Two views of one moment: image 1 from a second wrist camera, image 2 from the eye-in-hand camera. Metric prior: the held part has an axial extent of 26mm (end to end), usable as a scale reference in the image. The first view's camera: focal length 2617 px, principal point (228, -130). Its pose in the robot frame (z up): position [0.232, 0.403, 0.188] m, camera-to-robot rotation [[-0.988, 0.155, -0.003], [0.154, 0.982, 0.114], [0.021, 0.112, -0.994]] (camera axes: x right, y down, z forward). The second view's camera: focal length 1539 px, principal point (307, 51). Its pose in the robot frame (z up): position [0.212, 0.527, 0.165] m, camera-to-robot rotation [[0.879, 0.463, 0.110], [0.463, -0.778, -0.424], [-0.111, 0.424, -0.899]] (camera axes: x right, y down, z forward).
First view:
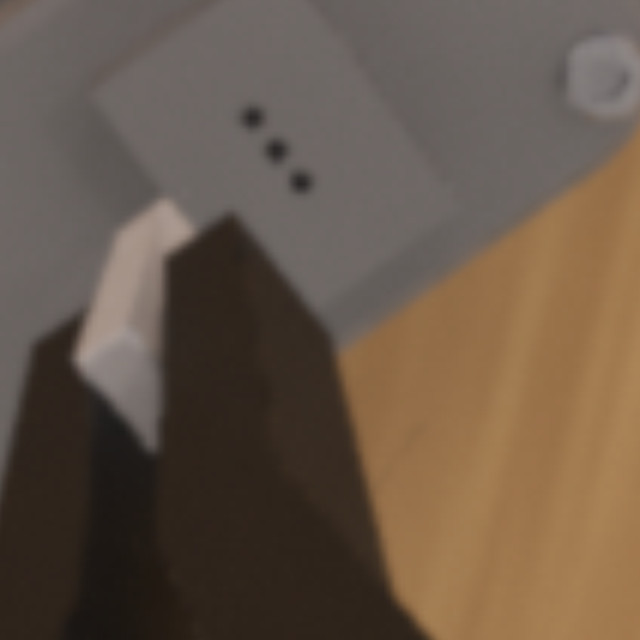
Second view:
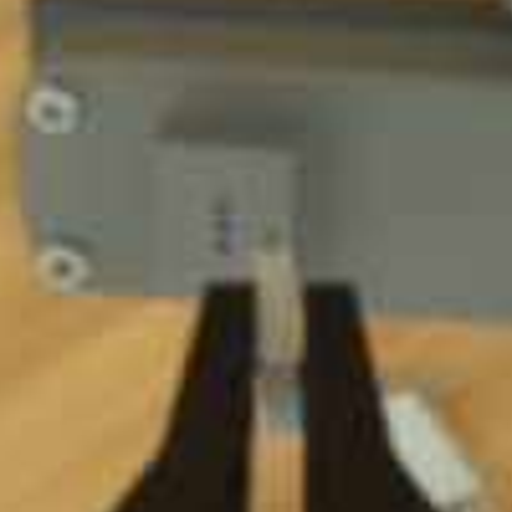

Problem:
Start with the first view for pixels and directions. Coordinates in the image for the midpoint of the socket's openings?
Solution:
(276, 151)
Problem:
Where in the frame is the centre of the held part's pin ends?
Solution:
(202, 223)
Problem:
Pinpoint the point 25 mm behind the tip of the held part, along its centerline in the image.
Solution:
(154, 401)
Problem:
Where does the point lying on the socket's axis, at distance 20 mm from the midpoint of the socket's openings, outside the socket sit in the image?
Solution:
(290, 231)
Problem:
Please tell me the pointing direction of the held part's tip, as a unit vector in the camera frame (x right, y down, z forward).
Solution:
[0.09, -0.24, 0.97]
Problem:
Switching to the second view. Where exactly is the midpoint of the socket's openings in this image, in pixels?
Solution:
(223, 227)
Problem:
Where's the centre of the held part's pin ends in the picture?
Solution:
(272, 252)
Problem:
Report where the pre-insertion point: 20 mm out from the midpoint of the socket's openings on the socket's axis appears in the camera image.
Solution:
(189, 339)
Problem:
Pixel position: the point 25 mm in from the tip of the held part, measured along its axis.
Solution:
(281, 397)
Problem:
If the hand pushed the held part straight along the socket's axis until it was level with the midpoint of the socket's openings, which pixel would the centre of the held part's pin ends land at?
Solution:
(277, 230)
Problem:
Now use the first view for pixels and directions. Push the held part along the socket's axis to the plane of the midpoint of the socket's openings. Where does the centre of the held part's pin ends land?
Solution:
(201, 207)
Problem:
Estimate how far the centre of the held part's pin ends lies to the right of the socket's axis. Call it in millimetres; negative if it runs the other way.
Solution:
-4.6
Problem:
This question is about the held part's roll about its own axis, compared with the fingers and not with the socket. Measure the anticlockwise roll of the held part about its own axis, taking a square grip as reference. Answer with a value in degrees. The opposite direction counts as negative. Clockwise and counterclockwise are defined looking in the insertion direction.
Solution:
3.5
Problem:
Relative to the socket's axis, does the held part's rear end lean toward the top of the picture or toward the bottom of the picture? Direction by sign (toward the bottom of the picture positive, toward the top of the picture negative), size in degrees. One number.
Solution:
7.3
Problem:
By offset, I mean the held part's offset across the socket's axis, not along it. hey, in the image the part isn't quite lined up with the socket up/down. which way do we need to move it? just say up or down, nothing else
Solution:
up
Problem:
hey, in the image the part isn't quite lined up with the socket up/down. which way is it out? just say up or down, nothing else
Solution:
down
